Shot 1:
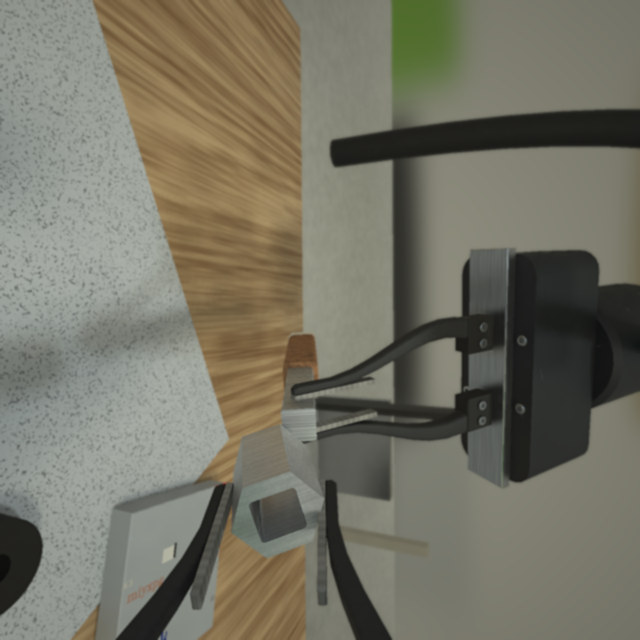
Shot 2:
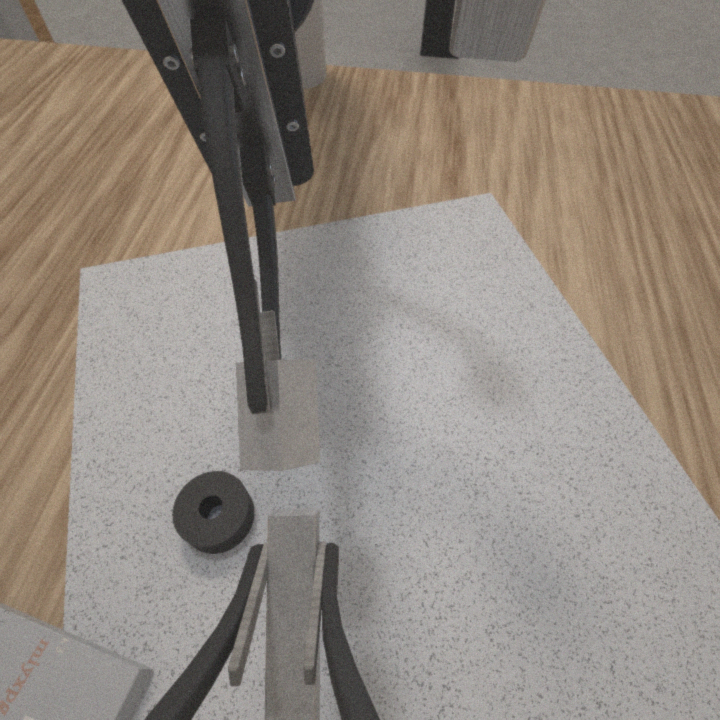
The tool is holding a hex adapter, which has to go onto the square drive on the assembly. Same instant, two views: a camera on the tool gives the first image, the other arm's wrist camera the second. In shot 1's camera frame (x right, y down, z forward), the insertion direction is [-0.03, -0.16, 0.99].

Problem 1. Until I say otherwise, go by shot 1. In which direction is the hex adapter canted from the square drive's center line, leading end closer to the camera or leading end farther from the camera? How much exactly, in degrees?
0.4° closer

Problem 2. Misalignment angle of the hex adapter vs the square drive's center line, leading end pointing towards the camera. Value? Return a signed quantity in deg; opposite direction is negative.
+0.4

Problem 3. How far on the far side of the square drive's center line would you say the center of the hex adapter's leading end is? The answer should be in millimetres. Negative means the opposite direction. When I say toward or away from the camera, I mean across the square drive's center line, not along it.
+7.5

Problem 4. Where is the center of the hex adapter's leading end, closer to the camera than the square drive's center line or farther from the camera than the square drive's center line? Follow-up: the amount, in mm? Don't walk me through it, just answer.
7.5 mm farther

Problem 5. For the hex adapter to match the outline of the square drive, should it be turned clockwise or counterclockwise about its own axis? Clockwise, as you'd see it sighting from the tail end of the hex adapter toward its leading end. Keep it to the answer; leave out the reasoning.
Clockwise

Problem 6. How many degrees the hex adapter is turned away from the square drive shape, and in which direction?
12.7° counterclockwise

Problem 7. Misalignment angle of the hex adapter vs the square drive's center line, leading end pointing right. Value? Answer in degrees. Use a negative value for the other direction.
-8.8

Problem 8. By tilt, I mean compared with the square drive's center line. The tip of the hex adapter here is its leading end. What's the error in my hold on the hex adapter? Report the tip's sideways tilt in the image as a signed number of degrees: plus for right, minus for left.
-8.8°
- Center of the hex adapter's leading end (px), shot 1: [270, 459]
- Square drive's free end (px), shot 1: [299, 425]
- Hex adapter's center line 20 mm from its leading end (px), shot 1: [275, 493]
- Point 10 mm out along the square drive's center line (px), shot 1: [298, 437]
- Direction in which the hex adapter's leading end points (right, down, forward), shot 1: [-0.18, -0.18, 0.97]
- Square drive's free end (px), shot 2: [294, 512]
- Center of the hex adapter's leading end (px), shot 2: [279, 462]
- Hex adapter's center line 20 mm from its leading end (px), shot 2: [276, 395]
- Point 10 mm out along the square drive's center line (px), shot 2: [295, 474]
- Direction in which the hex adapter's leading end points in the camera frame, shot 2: [0.05, 1.00, -0.02]
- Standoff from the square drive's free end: 13.0 mm
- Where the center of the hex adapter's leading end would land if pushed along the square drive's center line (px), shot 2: [279, 507]
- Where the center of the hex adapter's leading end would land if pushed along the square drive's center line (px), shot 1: [273, 441]
